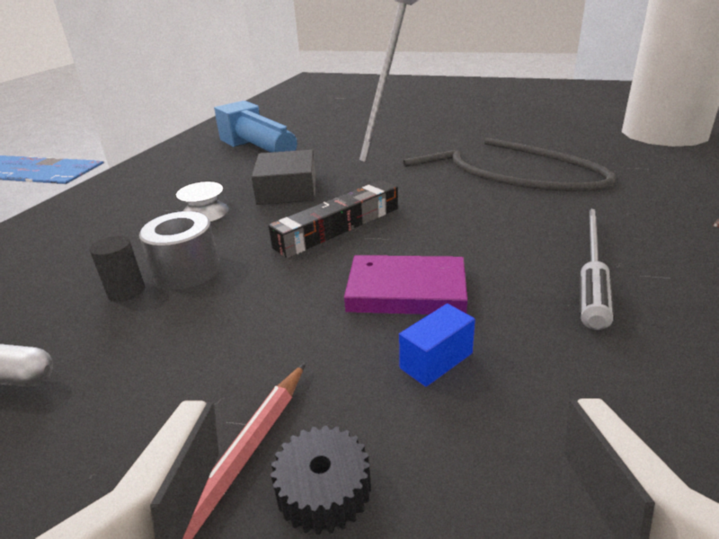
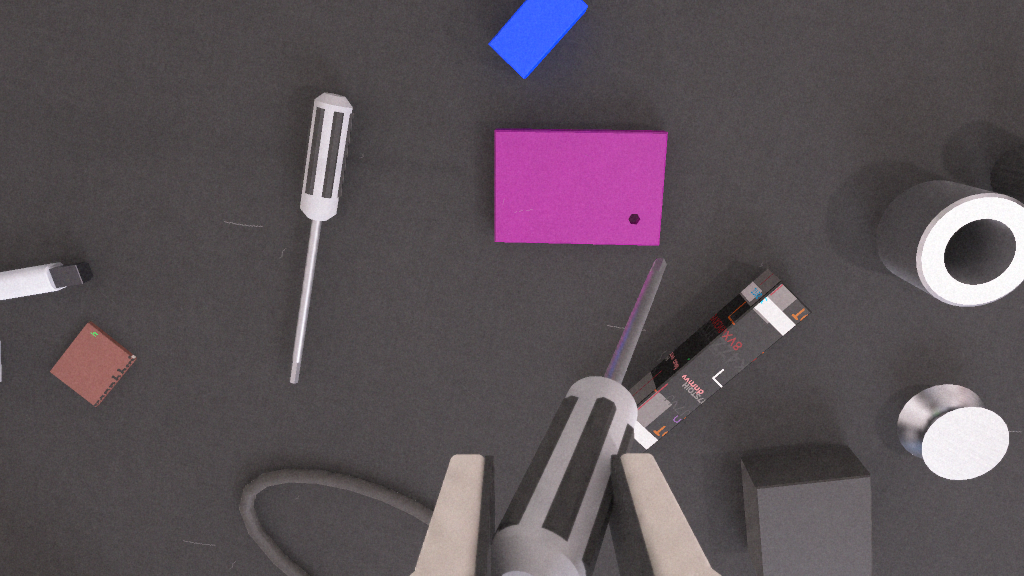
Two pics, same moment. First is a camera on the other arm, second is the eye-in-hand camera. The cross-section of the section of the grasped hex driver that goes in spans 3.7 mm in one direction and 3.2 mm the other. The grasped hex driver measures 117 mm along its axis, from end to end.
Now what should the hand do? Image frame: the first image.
Tilt the grasped hex driver's rear end 17° left and 5° towards the camera, pivoting on its tip. Shift the grasped hex driver 0.5 mm towards the camera. Then push it straight in.
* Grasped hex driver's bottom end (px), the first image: (363, 160)
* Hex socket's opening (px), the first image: (369, 264)
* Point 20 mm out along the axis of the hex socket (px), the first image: (367, 232)
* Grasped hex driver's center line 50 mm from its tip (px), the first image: (390, 54)
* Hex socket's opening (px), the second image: (634, 219)
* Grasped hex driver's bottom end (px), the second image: (660, 263)
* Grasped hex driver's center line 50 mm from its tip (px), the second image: (626, 347)
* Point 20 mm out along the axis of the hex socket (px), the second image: (640, 230)
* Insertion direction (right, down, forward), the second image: [0.06, -0.30, 0.95]
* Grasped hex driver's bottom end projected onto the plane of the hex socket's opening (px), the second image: (635, 220)
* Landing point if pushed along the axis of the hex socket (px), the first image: (368, 263)
